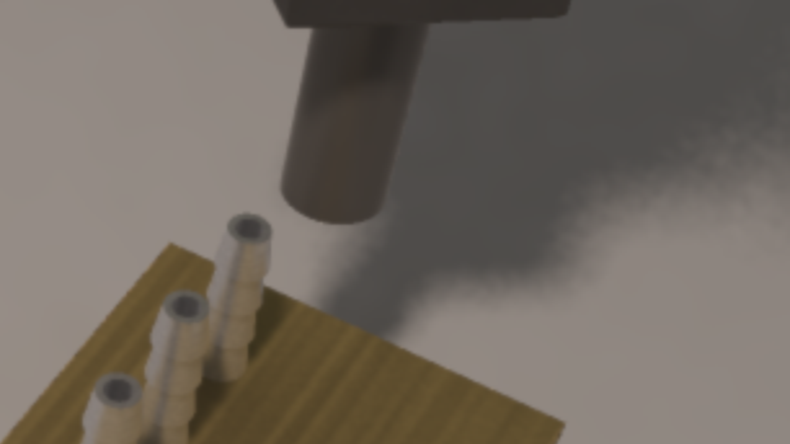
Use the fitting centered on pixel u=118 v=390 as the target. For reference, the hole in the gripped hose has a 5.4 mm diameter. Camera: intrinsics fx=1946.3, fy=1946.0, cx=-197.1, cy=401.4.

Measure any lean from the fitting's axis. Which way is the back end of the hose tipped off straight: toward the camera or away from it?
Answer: The back end is tipped away from the camera.

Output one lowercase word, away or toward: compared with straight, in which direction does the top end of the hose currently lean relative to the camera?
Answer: away

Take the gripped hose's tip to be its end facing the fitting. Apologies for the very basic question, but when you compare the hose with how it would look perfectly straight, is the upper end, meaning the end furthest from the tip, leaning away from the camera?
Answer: Yes

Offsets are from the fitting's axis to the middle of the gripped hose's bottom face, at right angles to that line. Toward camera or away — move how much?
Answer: 24.8 mm toward the camera.

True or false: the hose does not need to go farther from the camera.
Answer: True

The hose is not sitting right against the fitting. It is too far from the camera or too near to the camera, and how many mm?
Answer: Too far from the camera, by 24.8 mm.

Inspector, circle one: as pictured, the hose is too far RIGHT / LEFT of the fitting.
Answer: Right
